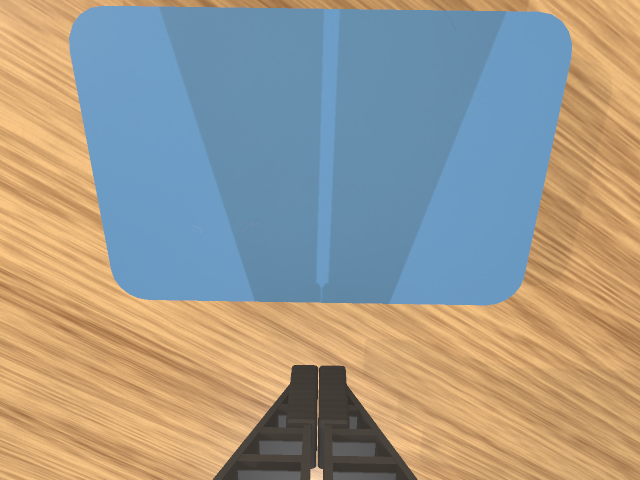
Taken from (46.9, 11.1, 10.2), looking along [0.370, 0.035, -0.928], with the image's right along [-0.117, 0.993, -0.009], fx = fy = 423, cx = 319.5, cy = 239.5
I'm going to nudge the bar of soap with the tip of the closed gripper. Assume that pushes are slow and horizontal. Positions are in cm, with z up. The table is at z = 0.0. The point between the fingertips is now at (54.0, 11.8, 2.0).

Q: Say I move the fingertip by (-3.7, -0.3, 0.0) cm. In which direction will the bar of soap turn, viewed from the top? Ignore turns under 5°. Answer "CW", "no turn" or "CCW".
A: no turn

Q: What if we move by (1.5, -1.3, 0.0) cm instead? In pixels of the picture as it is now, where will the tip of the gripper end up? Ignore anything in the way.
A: (260, 429)

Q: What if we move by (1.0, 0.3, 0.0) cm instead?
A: (324, 420)
